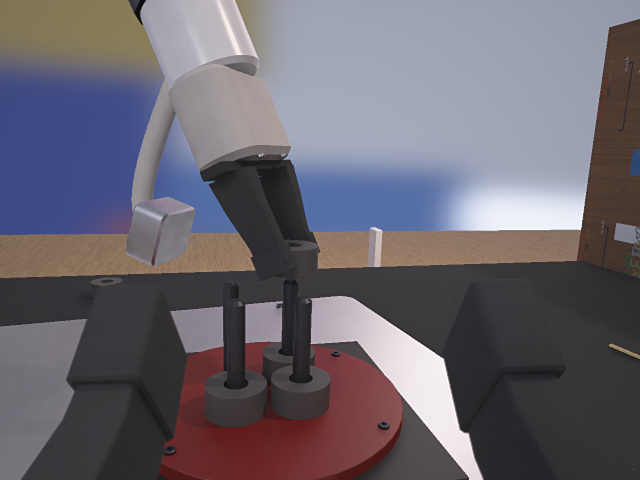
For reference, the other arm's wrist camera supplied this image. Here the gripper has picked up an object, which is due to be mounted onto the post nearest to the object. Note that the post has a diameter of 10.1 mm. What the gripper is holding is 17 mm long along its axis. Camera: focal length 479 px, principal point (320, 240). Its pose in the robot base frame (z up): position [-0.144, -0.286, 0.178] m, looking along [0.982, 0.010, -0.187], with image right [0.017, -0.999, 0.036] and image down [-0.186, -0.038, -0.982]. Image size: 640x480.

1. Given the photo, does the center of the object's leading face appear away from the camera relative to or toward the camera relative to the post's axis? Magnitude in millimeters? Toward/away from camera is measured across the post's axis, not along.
Hard to tell from this view: probably between 8.0 mm toward and 3.0 mm away. I'd look again from closer, or from another side.
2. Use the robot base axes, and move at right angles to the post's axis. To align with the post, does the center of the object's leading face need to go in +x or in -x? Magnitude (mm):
Hard to tell from this view: somewhere between 5.0 mm -x and 5.0 mm +x. A closer look or another angle would help.
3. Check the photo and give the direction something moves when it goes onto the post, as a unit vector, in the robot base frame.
[0.00, 0.00, -1.00]
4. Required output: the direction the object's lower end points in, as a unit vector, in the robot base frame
[0.00, 0.00, -1.00]
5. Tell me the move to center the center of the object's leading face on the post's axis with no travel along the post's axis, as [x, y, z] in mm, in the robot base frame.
[1.0, -0.3, 0.0]
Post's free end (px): (290, 279)
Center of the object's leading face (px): (290, 270)
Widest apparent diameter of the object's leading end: 54 px
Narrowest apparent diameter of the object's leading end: 14 px
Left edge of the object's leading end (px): (263, 270)
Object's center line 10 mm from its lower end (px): (290, 255)
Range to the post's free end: 30.8 cm
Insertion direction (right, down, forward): [-0.04, 0.98, 0.19]
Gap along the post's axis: 6.0 mm
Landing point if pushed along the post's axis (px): (290, 280)
